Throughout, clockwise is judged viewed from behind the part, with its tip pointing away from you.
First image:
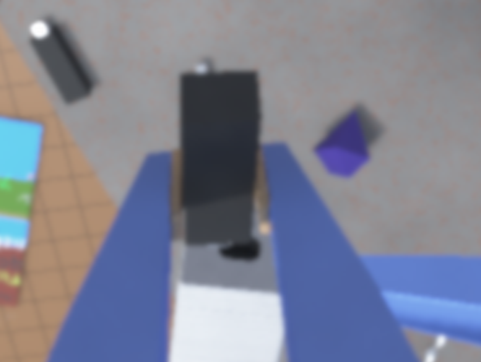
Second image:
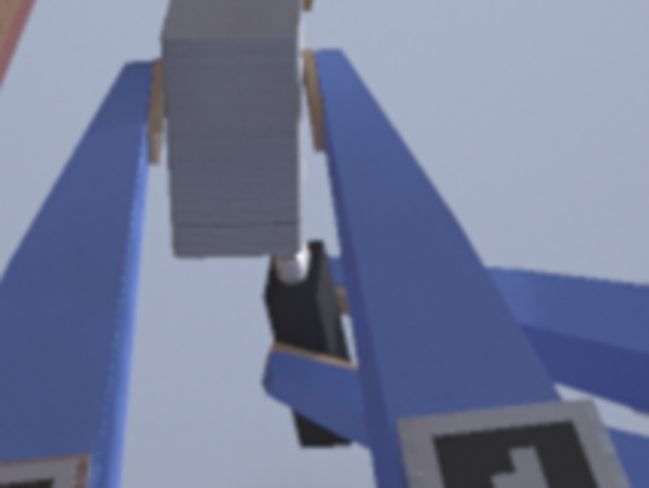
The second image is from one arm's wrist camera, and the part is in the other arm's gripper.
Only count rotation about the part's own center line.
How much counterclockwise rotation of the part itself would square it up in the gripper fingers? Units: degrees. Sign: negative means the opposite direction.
1
